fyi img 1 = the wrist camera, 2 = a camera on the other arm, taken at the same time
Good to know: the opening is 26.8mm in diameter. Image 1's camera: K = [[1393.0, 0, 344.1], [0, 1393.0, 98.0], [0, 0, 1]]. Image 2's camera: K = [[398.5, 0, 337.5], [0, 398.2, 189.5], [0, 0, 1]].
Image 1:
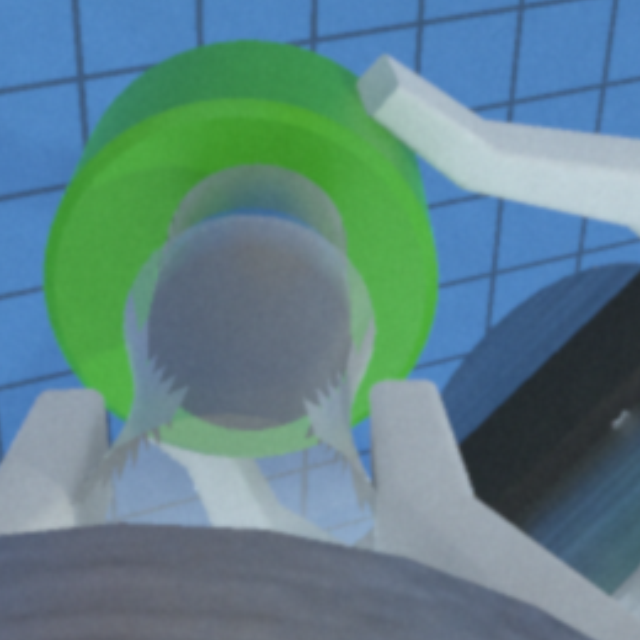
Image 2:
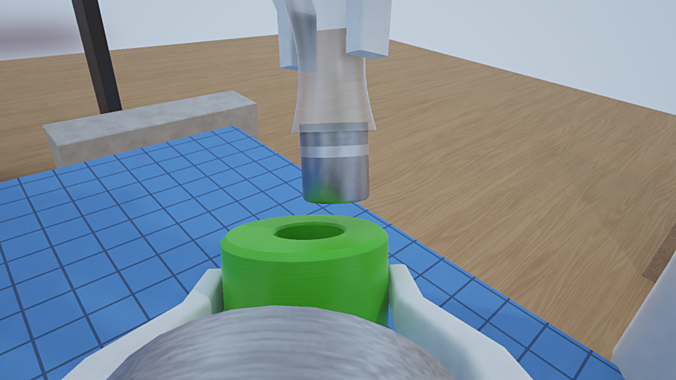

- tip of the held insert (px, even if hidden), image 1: (257, 243)
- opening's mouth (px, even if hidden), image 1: (247, 285)
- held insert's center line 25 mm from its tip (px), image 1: (250, 325)
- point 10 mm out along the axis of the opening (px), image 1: (243, 314)
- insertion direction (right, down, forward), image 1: [-0.02, -0.31, 0.95]
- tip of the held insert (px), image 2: (336, 198)
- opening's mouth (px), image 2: (309, 230)
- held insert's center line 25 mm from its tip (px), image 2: (334, 134)
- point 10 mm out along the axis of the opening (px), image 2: (308, 204)
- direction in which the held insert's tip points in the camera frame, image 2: [0.03, 0.99, 0.15]
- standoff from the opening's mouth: 11.1 mm
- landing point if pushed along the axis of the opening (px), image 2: (336, 225)
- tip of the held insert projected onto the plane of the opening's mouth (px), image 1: (260, 214)
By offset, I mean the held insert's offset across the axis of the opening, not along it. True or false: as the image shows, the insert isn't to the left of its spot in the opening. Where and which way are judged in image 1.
True
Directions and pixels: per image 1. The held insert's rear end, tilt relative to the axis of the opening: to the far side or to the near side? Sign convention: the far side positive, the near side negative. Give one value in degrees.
+1
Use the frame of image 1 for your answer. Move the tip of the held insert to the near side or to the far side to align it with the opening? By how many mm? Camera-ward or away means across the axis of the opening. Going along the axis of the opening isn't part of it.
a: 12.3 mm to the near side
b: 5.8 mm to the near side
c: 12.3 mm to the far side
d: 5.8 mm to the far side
c
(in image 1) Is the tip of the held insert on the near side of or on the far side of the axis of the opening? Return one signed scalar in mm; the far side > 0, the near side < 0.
-12.3
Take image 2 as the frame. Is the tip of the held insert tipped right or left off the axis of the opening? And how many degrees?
1° right
